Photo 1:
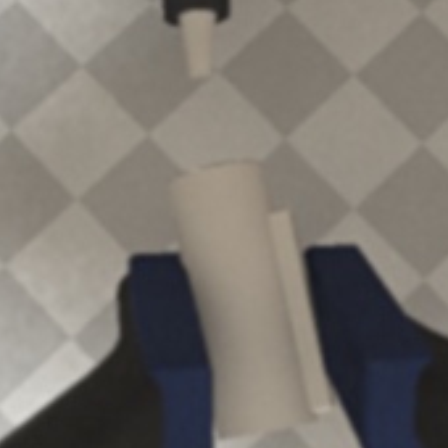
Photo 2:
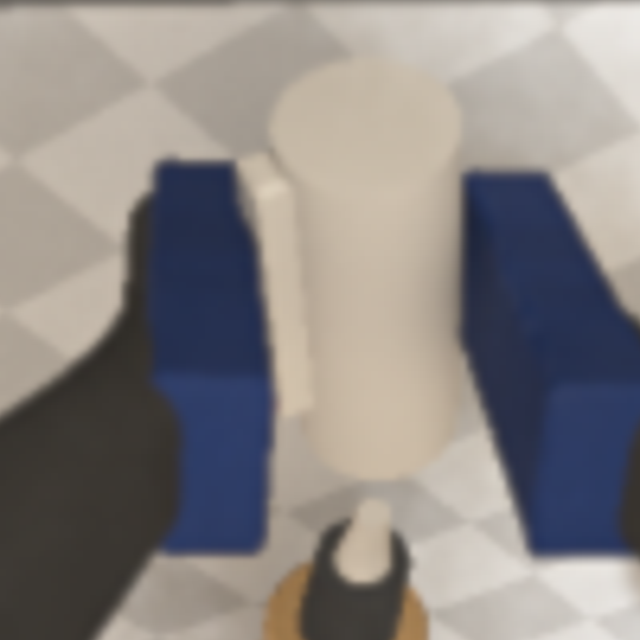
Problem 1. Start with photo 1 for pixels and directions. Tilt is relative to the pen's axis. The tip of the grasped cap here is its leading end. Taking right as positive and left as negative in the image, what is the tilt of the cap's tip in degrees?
-8°
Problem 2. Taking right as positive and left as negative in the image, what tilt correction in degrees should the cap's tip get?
8°
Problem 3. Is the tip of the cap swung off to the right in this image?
No.
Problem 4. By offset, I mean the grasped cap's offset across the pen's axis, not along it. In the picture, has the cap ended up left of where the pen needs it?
No
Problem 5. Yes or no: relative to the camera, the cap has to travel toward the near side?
Yes
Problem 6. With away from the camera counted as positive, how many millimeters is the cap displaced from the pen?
1.2 mm
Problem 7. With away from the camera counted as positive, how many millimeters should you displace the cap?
-1.2 mm
